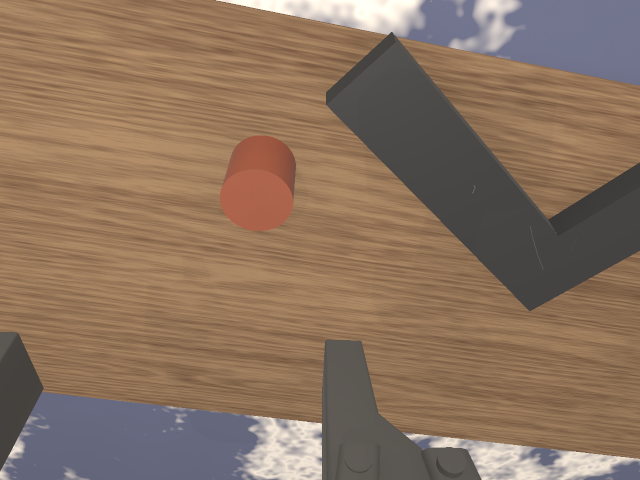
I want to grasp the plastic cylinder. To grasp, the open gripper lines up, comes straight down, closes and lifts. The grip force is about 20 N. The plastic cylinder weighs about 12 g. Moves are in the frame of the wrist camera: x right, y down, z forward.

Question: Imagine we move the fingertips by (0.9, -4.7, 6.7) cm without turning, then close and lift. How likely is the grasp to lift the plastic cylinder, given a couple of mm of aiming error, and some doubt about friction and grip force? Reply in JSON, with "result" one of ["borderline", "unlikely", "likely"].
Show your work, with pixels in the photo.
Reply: Open fingertips: (167, 179) and (348, 185)
Their height above the table: 2.1 cm
Way in: clear.
The fingers overlap it by 0.4 cm from their tips.
Width at the pads: 2.4 cm
Once gripped, the pads press on it head-on.
Weight: about 12 g
Center of mass: (260, 182), 0.4 cm horizontally from the middle of where it's gripped
The pads can hold that.
Answer: {"result": "likely"}

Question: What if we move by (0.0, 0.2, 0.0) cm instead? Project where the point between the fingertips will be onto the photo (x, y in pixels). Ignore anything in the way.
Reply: (178, 374)
